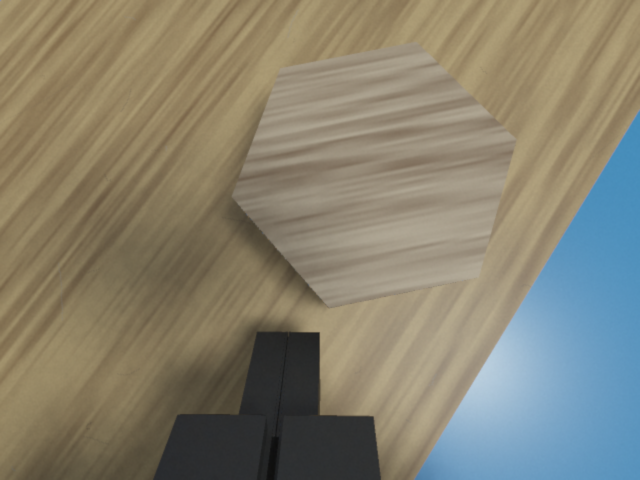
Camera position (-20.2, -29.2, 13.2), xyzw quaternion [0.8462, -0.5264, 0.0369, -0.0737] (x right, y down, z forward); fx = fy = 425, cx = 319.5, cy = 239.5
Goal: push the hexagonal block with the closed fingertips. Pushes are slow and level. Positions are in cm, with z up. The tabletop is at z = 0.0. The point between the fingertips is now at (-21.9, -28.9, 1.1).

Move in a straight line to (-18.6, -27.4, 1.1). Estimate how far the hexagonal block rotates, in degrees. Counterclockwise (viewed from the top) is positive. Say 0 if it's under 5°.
-10
